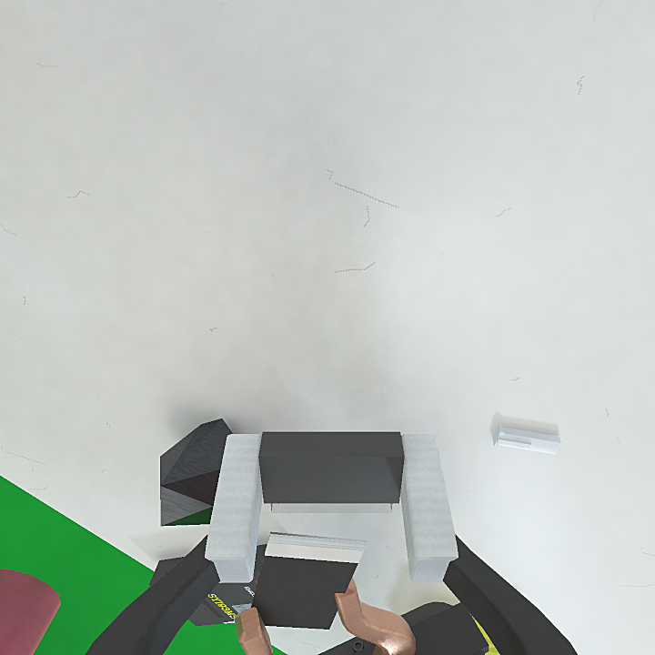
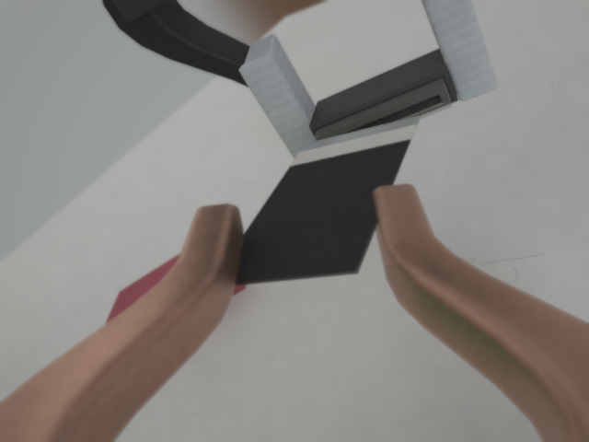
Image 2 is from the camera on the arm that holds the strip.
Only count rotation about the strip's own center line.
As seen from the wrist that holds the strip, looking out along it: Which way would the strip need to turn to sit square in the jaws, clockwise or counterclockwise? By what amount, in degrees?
18 degrees clockwise
